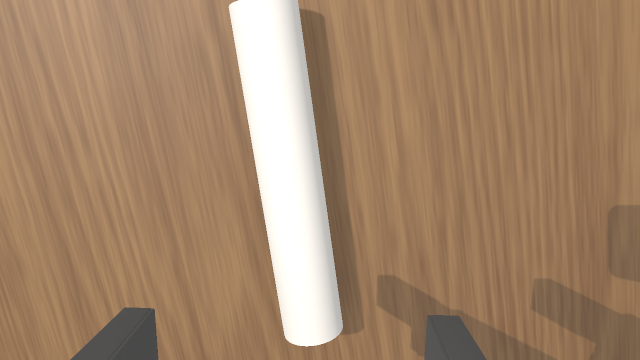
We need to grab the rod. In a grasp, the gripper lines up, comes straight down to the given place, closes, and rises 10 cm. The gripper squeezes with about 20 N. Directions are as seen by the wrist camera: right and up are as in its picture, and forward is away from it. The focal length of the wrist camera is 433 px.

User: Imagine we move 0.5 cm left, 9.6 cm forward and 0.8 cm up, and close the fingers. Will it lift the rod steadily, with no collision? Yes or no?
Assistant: No

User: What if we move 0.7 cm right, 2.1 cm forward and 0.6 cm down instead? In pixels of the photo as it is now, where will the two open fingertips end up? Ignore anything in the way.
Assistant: (207, 333) and (431, 339)

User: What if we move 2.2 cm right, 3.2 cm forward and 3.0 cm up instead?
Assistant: (261, 210) and (468, 214)

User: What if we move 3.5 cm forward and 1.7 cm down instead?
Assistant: (197, 348) and (398, 354)

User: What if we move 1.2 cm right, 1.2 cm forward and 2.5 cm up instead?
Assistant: (215, 230) and (457, 235)

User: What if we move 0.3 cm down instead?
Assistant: (157, 350) and (425, 357)

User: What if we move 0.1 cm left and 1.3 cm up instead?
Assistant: (151, 287) and (419, 293)

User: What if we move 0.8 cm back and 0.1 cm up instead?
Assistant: (143, 347) and (433, 355)

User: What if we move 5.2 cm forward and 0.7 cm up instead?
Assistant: (209, 267) and (390, 271)
